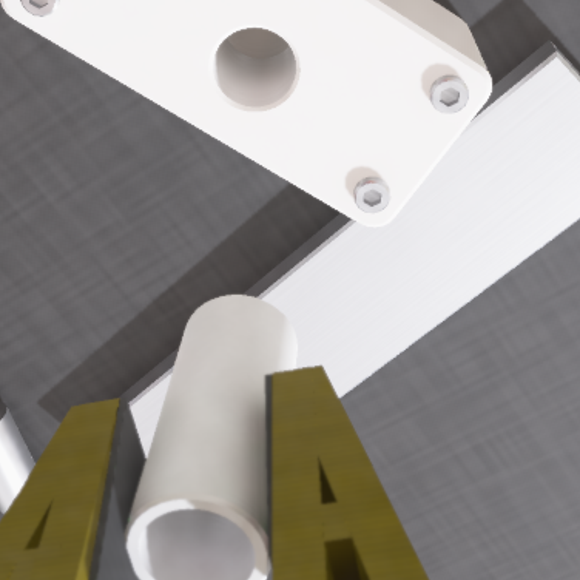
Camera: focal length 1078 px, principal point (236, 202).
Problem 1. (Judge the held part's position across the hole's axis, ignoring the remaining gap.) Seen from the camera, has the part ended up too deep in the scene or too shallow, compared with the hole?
Too deep
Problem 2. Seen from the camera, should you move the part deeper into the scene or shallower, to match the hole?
Shallower
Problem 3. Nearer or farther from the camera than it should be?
farther
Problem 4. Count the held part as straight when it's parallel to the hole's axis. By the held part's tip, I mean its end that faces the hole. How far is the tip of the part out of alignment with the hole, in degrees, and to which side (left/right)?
3 degrees, right
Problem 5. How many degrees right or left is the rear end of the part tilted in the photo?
3° left.
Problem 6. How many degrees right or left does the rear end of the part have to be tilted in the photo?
3° right.
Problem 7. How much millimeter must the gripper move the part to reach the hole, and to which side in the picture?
2.1 mm to the left
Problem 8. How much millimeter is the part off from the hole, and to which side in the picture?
2.1 mm to the right
